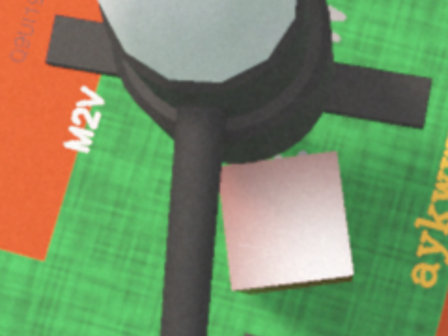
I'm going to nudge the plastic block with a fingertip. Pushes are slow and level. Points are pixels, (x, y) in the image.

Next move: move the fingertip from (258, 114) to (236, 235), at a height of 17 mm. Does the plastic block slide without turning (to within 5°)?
No
